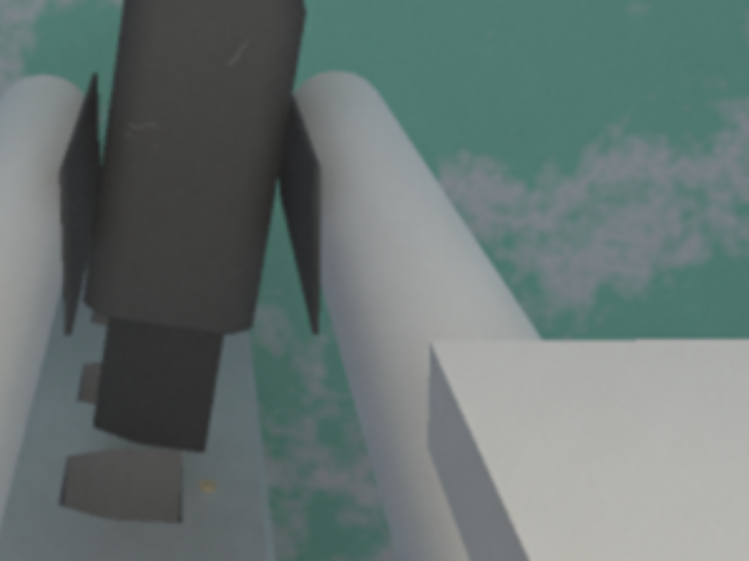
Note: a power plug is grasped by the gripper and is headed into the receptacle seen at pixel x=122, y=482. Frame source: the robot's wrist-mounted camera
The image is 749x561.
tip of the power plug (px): (149, 414)
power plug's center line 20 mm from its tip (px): (173, 255)
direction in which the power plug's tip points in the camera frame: [-0.14, 0.96, 0.25]
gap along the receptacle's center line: 3.7 mm
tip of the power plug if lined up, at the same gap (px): (123, 452)
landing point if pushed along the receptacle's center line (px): (148, 443)
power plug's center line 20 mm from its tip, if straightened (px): (157, 251)
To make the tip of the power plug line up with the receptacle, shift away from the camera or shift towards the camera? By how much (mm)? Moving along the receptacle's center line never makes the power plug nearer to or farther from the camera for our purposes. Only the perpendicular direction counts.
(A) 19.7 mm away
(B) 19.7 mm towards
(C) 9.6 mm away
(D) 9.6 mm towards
D
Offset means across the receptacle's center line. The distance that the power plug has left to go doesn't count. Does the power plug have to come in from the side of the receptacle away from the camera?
Yes
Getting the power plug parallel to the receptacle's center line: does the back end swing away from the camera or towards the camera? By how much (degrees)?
1.5 degrees away
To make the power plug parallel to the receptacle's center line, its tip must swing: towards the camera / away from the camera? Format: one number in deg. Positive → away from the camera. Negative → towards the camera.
-1.5
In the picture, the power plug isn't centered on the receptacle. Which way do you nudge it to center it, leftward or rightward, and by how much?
Leftward, 2.8 mm
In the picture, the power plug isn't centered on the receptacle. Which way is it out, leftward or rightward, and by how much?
Rightward, 2.8 mm
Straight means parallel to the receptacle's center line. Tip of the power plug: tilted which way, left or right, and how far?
5.5° to the left
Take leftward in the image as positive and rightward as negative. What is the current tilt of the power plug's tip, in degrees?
5.5°
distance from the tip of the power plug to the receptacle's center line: 10.0 mm
